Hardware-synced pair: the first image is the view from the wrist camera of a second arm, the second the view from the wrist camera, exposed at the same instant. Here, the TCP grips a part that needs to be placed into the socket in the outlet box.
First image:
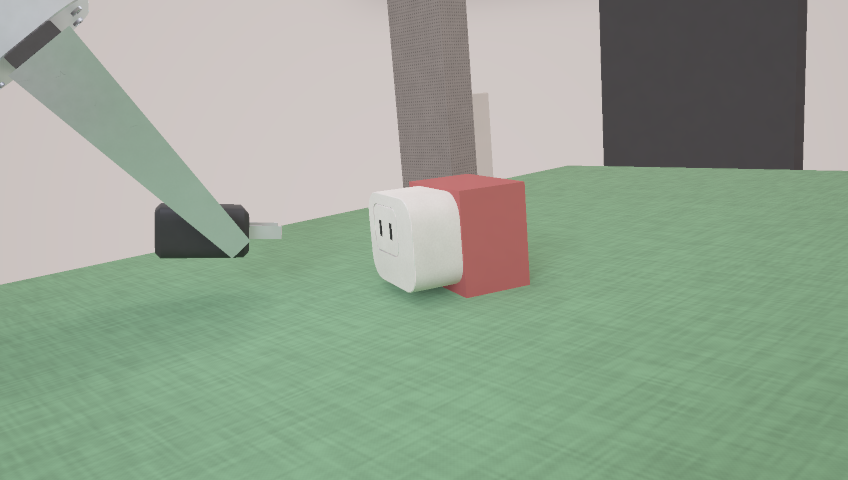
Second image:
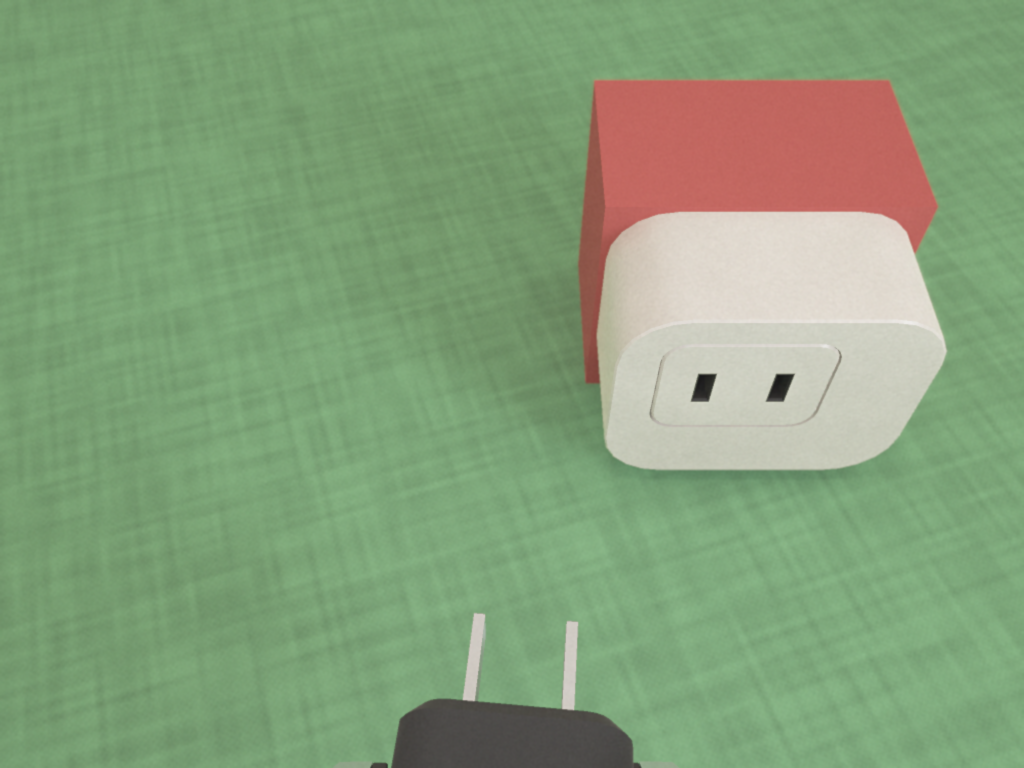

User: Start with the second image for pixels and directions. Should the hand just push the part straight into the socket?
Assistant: Not yet. Tilt the part's back end 4° to the right and 9° away from the viewer, pivoting on its leading end. Shift the part 35.8 mm to the right and 6.9 mm away from the viewer. Then guide it straight in.
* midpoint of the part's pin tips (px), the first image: (279, 230)
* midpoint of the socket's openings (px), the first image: (385, 229)
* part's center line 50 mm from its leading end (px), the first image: (172, 230)
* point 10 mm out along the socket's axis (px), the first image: (365, 233)
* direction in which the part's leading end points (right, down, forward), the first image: [0.94, 0.00, 0.34]
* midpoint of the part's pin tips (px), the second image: (525, 627)
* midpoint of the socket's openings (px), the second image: (741, 387)
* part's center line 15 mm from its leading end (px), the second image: (516, 731)
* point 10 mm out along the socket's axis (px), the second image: (751, 438)
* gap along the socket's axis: 42.0 mm
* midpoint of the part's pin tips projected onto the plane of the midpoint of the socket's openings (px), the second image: (522, 384)
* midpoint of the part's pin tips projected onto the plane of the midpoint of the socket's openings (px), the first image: (359, 218)
